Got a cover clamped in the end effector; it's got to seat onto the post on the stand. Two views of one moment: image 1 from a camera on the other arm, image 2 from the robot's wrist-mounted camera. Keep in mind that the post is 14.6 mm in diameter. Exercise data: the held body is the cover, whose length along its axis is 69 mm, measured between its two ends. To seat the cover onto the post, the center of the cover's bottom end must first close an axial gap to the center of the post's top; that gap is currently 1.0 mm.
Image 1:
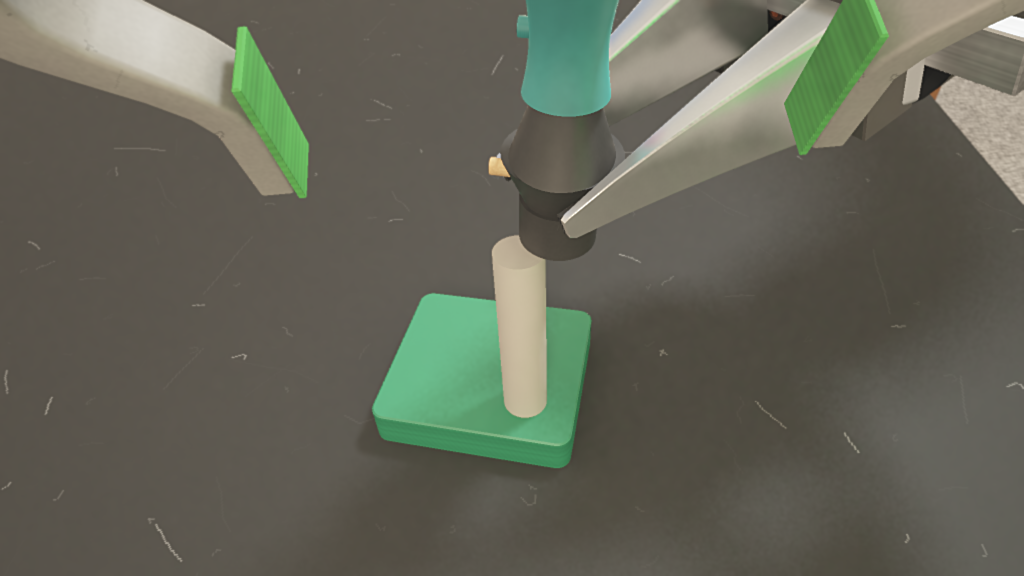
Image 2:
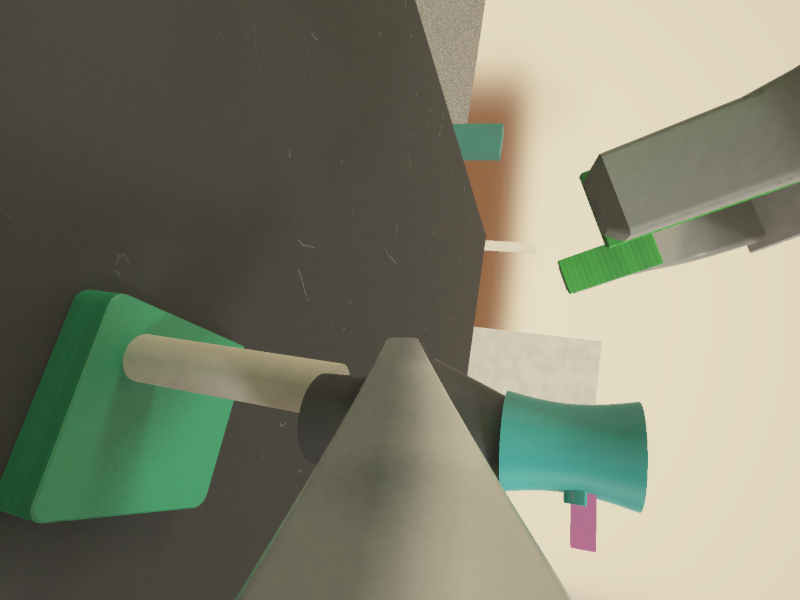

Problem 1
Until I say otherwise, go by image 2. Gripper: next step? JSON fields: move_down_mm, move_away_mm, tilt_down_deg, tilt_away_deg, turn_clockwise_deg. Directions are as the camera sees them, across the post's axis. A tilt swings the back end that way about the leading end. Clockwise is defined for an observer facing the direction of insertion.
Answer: {"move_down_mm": -7.2, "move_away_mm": 9.9, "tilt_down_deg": 4, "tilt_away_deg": 3, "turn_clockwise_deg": 0}
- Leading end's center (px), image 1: [557, 235]
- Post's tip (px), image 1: [518, 251]
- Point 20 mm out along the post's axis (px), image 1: [515, 190]
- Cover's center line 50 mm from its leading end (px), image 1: [567, 66]
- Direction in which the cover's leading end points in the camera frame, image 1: [0.01, 0.69, 0.73]
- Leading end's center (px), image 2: [320, 417]
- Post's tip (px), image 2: [338, 391]
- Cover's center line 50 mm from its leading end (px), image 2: [535, 443]
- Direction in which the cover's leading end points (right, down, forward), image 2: [-0.94, -0.03, 0.33]
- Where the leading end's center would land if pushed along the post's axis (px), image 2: [316, 416]
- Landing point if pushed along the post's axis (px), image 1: [557, 237]
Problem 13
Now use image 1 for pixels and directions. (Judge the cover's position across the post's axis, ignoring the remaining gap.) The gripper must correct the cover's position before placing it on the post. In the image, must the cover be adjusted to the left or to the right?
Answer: To the left
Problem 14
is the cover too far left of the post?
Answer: no
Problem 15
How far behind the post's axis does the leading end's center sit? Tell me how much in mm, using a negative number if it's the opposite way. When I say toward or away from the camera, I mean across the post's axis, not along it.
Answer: 5.8
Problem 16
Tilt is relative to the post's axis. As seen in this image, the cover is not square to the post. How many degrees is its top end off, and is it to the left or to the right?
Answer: 2.2 degrees, to the right
